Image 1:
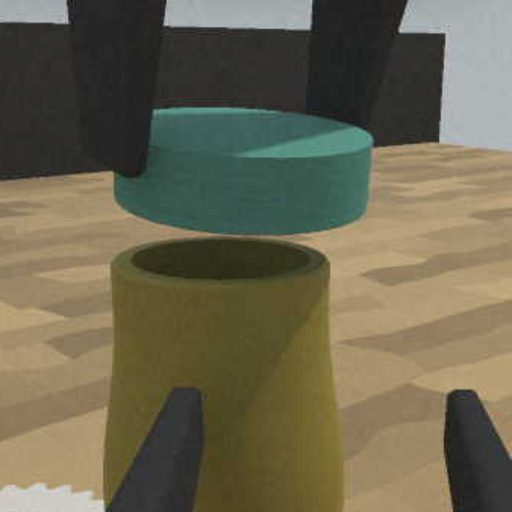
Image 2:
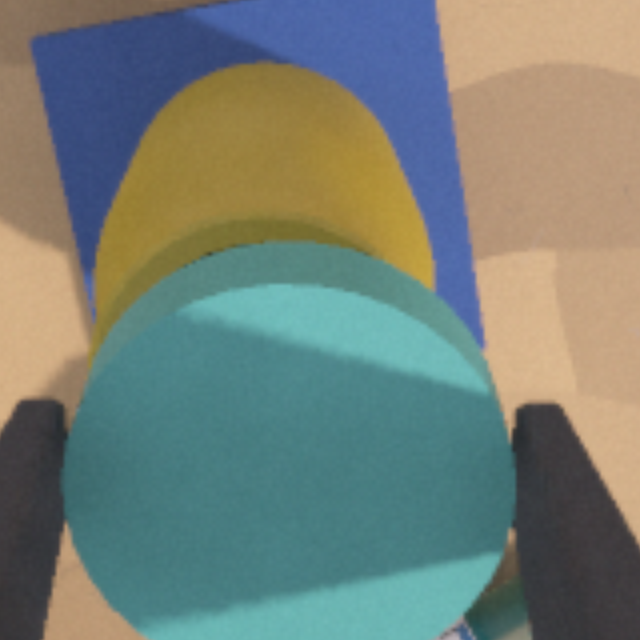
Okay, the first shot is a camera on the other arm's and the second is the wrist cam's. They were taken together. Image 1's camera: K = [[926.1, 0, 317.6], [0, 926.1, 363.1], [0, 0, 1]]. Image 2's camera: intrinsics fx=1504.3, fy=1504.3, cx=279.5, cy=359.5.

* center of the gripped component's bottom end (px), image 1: (241, 199)
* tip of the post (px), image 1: (221, 257)
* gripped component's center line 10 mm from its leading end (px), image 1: (244, 137)
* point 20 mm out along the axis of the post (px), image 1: (219, 134)
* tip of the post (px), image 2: (263, 384)
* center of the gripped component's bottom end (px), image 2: (290, 439)
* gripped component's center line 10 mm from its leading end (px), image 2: (288, 489)
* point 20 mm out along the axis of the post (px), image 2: (262, 458)
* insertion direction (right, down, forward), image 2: [-0.01, -0.32, 0.95]
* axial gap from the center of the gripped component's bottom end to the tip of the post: 9.6 mm
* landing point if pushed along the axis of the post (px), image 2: (288, 405)
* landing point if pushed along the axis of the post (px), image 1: (242, 257)
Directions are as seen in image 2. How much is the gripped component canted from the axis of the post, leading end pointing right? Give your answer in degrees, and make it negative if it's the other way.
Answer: 1
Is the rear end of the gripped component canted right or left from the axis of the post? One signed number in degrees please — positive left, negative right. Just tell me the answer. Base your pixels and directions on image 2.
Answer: 1
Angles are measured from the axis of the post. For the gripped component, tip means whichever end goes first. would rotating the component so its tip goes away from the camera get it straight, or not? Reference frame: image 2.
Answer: yes
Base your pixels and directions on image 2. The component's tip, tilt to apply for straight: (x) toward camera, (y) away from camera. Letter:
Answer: y
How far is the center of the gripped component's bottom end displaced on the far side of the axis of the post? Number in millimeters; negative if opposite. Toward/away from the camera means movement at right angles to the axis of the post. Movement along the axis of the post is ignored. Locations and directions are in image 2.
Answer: 2.3
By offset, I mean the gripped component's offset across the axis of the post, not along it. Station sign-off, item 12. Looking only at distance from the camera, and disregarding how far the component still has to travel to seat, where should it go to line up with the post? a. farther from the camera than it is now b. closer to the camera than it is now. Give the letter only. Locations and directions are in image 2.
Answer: b
